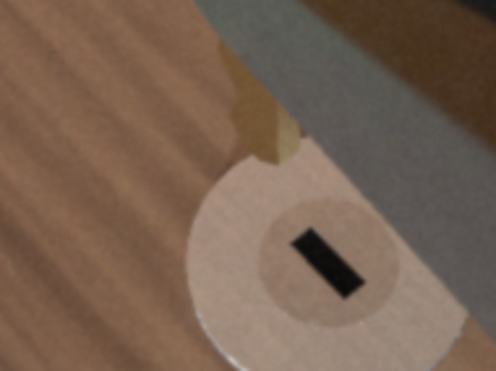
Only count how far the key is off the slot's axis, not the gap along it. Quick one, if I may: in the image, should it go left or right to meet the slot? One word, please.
right
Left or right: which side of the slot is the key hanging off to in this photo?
left
